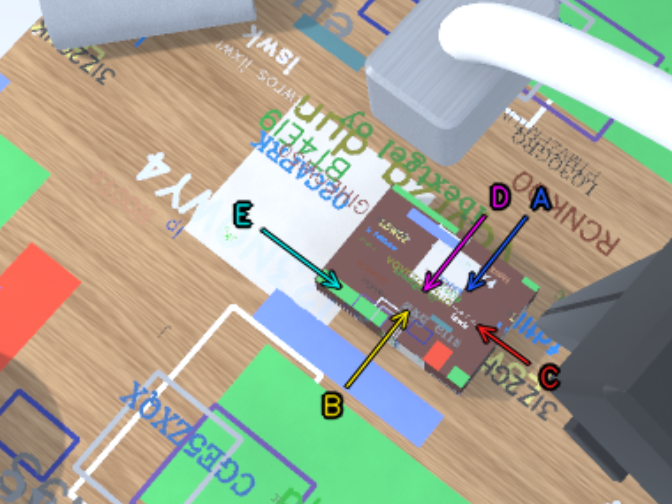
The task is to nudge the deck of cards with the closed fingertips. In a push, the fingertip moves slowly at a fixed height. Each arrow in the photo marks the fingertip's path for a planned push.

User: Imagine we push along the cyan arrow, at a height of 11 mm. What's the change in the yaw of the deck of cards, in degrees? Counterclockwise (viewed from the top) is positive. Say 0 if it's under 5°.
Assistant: 8
